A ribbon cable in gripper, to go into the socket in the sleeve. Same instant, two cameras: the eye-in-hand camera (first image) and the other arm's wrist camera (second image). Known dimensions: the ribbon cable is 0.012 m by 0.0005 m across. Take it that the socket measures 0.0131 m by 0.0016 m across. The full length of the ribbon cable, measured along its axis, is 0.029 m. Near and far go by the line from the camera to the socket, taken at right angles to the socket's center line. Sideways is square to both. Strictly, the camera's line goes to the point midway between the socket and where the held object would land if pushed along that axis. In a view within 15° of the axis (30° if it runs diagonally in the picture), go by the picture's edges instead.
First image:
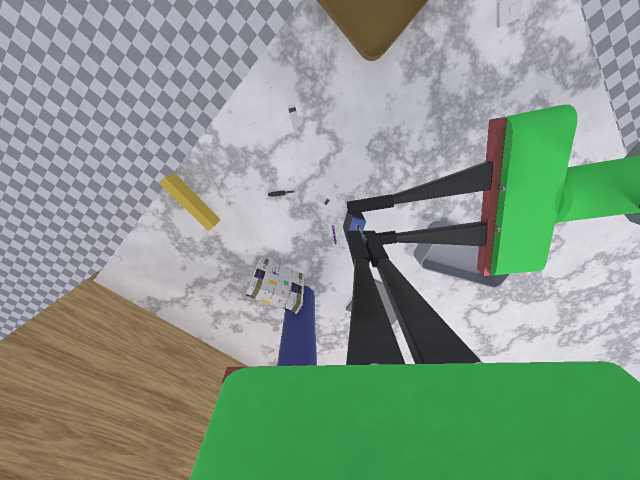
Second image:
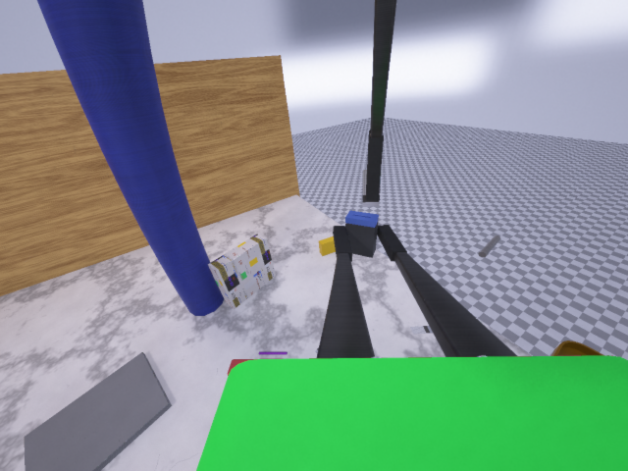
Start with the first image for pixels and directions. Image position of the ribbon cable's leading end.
(356, 229)

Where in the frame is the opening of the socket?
(356, 232)

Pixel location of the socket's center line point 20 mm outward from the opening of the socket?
(360, 242)

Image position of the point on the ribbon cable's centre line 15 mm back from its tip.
(360, 237)

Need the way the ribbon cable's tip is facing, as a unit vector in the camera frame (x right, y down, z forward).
[-0.12, -0.48, 0.87]

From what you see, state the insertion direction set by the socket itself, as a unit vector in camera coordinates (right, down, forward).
[-0.02, -0.46, 0.89]

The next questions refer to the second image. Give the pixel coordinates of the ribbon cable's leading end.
(370, 206)

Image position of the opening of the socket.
(362, 215)

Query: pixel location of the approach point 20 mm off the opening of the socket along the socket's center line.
(363, 191)

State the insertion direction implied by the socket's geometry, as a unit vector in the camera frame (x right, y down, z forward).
[0.09, 0.82, 0.57]

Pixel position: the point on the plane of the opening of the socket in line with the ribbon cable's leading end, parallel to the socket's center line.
(370, 215)

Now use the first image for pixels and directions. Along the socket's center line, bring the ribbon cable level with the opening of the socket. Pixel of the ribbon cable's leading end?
(354, 225)

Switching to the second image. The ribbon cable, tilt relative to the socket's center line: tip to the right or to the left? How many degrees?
2° right

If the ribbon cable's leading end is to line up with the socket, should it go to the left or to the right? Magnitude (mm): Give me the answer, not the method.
6.0 mm left

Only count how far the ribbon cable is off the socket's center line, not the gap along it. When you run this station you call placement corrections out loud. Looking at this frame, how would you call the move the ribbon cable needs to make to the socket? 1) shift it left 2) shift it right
1

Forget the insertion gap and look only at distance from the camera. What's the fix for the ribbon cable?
Move it toward the camera.

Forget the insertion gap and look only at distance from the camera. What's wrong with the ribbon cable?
Too far from the camera.

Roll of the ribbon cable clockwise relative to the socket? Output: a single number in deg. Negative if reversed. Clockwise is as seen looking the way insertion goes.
-16

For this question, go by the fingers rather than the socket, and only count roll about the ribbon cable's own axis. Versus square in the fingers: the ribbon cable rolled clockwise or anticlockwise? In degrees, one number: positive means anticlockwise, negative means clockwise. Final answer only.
3

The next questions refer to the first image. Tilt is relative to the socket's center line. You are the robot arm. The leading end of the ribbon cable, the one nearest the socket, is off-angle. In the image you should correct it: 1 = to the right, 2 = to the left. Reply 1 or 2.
1

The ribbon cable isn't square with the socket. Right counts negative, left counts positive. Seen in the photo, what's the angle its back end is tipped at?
-5°
